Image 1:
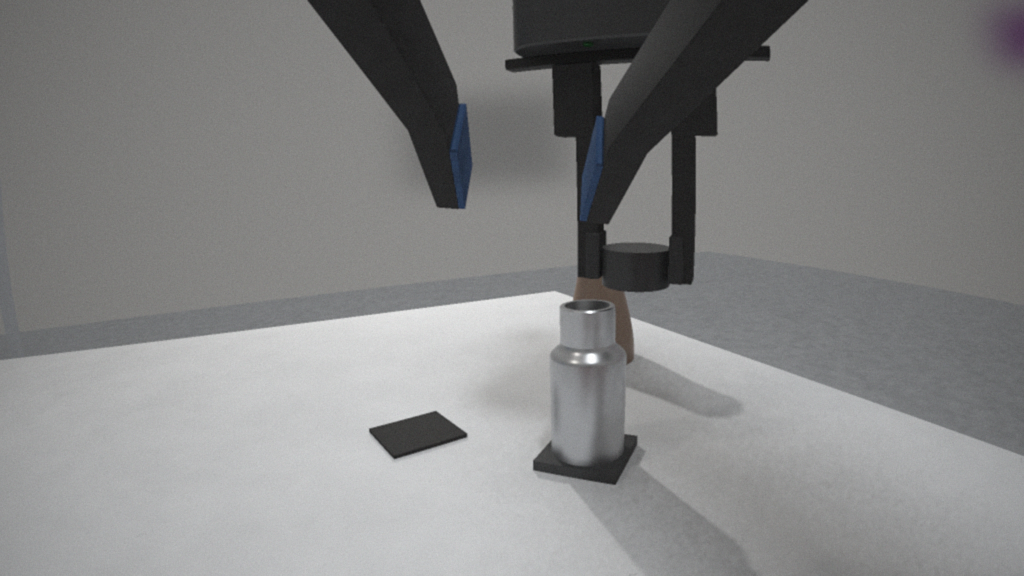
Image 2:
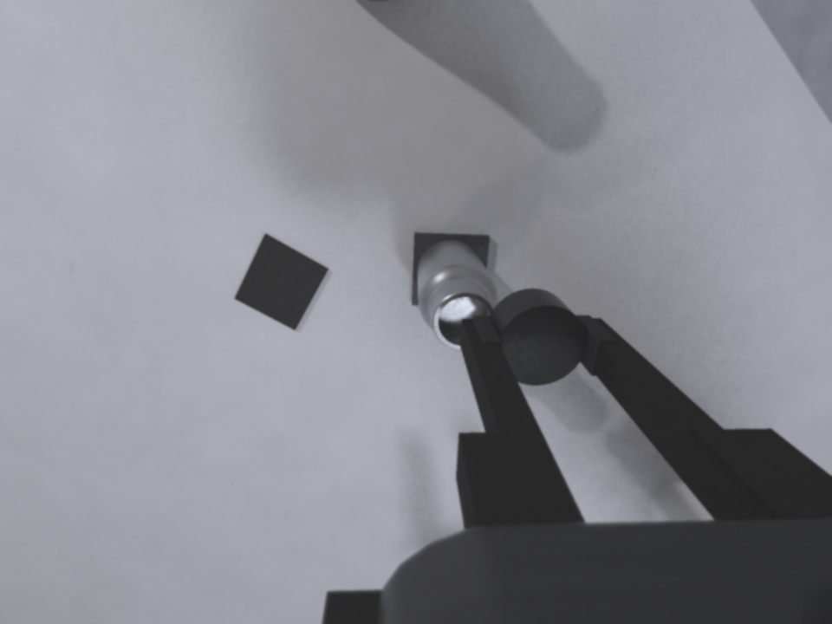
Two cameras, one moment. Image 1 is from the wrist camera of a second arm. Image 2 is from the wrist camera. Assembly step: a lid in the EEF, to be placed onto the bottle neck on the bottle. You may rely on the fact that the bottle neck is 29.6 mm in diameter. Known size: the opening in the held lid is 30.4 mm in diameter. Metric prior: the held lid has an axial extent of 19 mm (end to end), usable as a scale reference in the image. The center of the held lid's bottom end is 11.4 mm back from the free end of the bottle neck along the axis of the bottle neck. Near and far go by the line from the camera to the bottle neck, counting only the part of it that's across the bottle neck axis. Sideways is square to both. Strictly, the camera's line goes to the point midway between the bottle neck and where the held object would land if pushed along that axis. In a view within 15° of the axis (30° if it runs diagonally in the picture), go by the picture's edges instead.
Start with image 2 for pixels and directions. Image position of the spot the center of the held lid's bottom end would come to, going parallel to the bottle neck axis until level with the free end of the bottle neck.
[521, 316]
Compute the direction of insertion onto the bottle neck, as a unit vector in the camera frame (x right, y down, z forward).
[0.01, -0.36, 0.93]
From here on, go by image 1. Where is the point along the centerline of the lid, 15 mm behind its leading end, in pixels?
[636, 255]
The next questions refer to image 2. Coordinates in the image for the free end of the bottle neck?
[464, 322]
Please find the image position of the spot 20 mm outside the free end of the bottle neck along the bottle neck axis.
[470, 340]
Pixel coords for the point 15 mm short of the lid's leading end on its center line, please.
[538, 342]
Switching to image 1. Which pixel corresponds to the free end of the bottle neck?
[587, 305]
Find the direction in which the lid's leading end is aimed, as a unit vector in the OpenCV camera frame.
[0.03, 0.97, 0.23]
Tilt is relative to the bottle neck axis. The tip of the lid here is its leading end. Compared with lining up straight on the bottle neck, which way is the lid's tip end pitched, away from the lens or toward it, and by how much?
Away from the lens, 2.3°
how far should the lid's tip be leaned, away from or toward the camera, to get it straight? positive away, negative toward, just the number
-2.3°
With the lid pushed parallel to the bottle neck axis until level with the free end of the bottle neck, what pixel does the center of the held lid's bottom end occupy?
[636, 306]
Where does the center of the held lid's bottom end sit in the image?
[636, 284]
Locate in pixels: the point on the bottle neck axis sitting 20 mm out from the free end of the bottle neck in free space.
[586, 267]
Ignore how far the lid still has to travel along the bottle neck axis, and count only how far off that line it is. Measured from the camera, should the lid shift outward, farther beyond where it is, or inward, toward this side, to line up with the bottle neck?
Outward
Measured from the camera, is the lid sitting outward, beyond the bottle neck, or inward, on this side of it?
Inward
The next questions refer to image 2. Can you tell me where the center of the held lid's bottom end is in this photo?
[527, 326]
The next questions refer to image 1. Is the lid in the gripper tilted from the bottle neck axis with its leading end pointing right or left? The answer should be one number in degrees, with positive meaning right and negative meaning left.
-1.4
